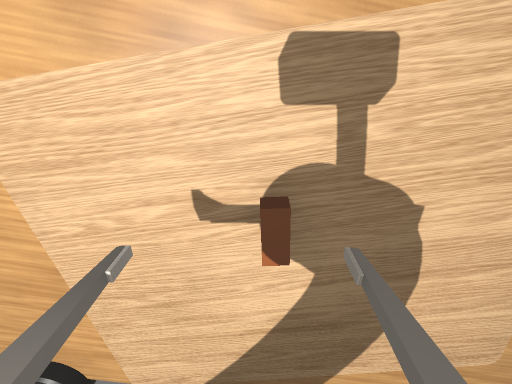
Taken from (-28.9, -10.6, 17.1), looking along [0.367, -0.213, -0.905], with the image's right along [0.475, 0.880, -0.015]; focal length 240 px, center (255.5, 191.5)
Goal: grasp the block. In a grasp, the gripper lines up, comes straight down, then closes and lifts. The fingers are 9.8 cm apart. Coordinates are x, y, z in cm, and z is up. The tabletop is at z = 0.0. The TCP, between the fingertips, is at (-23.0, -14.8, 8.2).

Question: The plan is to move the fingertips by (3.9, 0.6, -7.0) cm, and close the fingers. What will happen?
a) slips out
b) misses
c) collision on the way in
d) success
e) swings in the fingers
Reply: d

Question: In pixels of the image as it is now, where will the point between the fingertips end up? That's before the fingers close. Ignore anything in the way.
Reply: (276, 224)

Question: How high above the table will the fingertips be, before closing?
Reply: 1.2 cm

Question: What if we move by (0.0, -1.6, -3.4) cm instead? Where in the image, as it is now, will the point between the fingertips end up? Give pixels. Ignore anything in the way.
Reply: (219, 224)

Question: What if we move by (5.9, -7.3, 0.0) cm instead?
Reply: (184, 362)

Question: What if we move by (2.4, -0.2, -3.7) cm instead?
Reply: (257, 241)

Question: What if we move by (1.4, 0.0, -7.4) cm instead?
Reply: (254, 200)

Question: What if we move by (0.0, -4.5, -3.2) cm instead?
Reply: (179, 244)

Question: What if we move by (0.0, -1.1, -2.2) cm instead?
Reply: (224, 232)

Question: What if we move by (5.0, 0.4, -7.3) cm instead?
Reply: (280, 233)

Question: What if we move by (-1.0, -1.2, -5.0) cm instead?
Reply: (219, 196)
